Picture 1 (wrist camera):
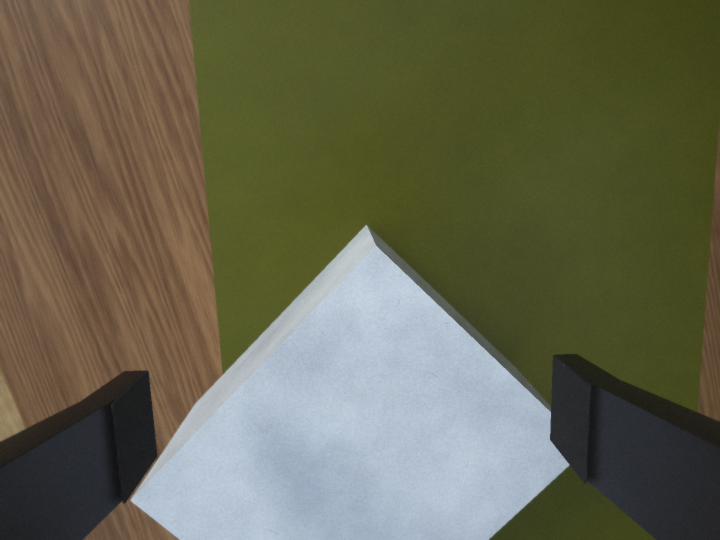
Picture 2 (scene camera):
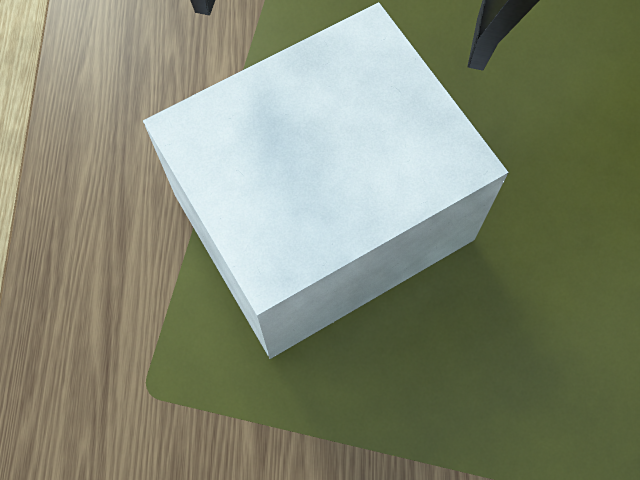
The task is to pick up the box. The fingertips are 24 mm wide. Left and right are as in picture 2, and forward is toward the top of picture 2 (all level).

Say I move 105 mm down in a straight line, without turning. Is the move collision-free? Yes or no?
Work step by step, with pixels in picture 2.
Path of the gripper's tip: [343, 16] to [338, 143]
Height above the table: 111 mm to 6 mm
After 34 mm, a finger hits the box at [455, 103].
Answer: No
